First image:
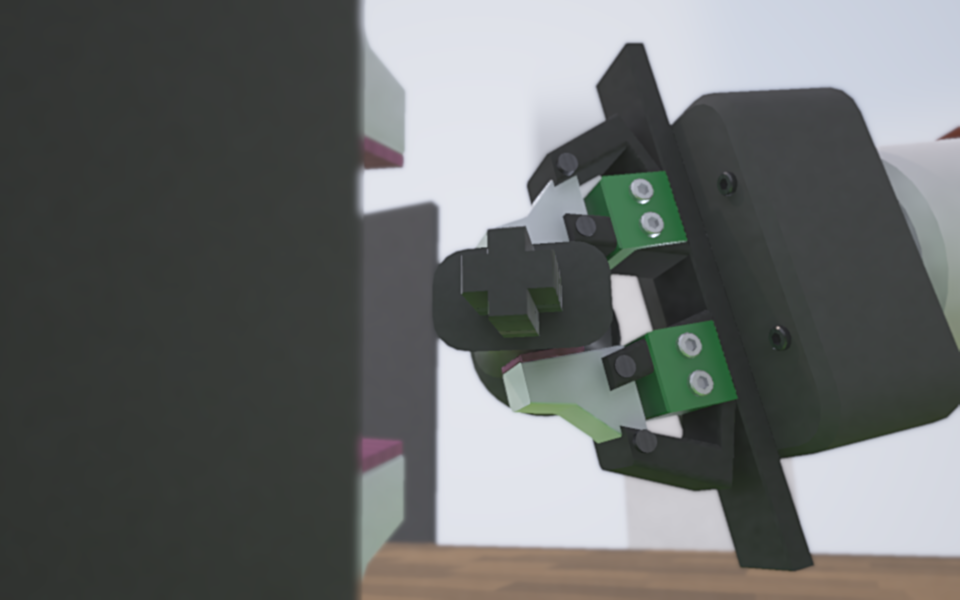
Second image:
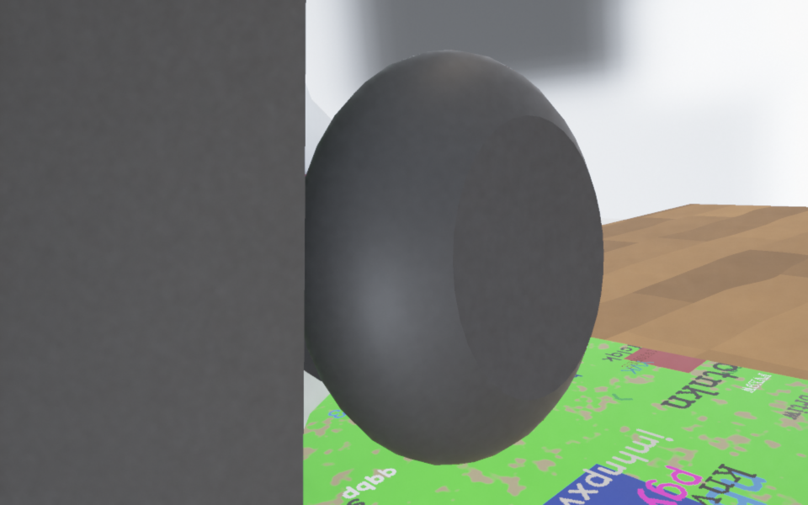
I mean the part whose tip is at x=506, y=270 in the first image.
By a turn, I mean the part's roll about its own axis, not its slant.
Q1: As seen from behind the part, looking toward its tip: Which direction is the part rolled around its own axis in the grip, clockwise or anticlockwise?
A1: Anticlockwise
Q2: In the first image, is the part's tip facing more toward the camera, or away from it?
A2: Toward
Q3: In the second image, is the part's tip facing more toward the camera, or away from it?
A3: Away
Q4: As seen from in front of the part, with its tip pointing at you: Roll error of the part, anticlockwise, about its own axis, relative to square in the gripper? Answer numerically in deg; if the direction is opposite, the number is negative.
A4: -12
